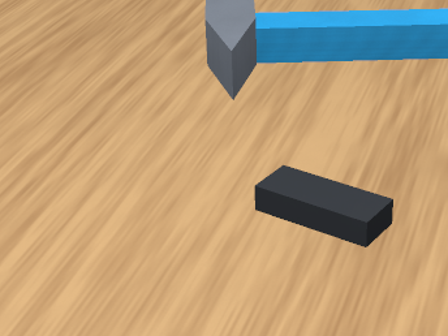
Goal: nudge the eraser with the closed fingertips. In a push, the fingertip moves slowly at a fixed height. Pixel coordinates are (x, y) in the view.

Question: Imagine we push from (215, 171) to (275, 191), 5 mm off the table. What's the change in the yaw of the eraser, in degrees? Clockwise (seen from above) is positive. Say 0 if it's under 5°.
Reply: 0
